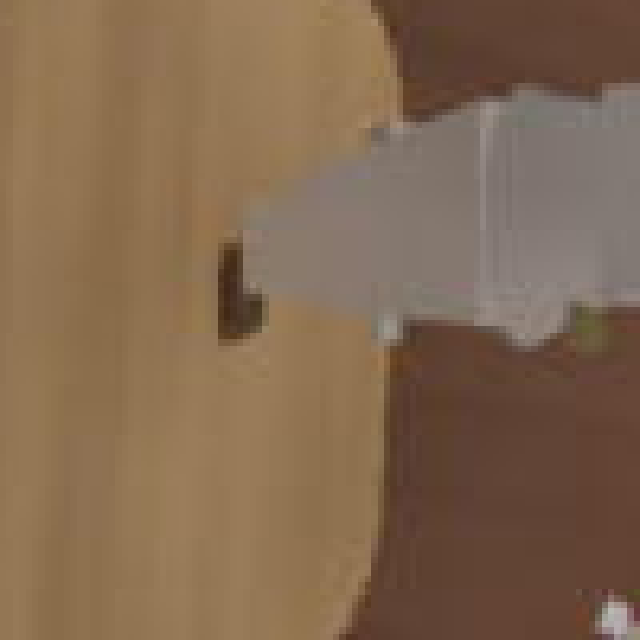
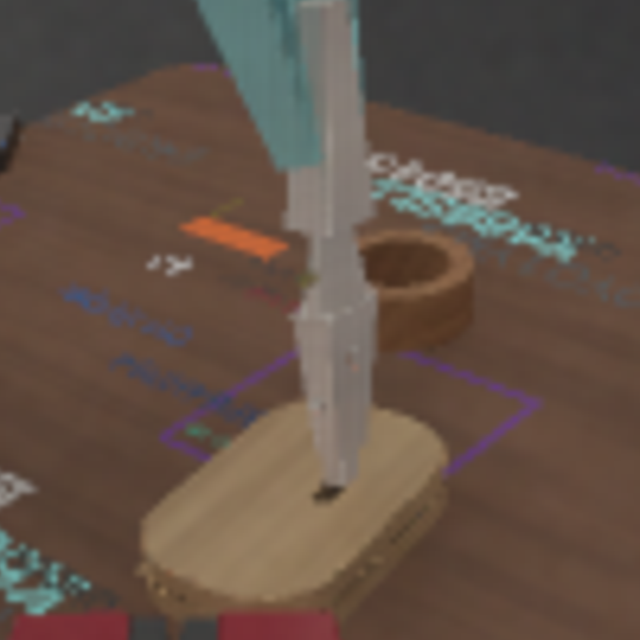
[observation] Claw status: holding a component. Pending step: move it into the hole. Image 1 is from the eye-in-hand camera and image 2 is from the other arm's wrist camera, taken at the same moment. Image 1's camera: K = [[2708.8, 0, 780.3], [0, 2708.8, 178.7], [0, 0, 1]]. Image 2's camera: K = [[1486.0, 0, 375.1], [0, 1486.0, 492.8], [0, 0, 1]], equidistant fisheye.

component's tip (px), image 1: (266, 249)
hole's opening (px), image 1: (245, 294)
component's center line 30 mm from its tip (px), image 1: (516, 217)
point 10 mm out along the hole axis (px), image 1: (328, 302)
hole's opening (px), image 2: (328, 490)
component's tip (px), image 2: (343, 478)
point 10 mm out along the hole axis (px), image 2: (325, 440)
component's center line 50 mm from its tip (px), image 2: (329, 185)
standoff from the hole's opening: 0.8 mm
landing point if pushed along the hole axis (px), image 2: (343, 482)
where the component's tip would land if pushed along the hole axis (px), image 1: (259, 248)

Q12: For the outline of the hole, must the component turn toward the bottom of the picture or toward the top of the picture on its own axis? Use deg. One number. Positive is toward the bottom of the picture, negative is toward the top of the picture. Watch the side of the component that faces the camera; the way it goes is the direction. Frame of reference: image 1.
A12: 2

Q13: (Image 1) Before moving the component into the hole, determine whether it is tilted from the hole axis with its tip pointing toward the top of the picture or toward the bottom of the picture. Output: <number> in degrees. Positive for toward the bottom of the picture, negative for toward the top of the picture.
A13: 6

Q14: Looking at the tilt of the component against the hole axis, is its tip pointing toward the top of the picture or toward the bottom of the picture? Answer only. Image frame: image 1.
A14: down

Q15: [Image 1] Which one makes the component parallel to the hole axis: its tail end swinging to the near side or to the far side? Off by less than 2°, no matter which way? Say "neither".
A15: far side

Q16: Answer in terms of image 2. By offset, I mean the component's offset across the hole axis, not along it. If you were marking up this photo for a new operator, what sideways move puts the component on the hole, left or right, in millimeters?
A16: Left, 2.6 mm

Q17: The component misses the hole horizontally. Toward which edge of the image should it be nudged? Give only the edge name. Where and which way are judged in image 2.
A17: left

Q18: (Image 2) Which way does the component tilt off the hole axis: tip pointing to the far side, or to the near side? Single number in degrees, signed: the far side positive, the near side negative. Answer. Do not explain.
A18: -7
